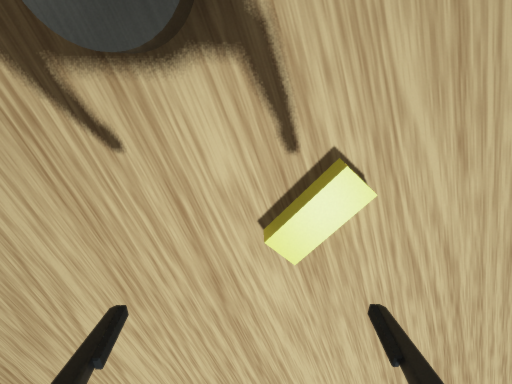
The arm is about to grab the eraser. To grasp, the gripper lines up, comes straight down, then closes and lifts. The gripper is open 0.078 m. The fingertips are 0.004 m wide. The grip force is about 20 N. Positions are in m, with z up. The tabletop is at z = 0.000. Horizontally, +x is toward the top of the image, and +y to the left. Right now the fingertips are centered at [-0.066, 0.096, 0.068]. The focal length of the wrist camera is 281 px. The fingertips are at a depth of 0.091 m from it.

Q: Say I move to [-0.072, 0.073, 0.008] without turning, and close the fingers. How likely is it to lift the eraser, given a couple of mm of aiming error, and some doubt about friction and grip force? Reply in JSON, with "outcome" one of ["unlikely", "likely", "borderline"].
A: {"outcome": "likely"}

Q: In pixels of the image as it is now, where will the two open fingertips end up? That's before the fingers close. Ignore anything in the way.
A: [217, 226] and [365, 226]

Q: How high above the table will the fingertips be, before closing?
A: 0.008 m

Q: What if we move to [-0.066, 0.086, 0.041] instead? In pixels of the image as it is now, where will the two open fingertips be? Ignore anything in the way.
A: [178, 256] and [366, 256]

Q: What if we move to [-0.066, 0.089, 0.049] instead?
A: [164, 270] and [366, 270]

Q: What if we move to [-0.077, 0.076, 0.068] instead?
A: [192, 331] and [419, 330]
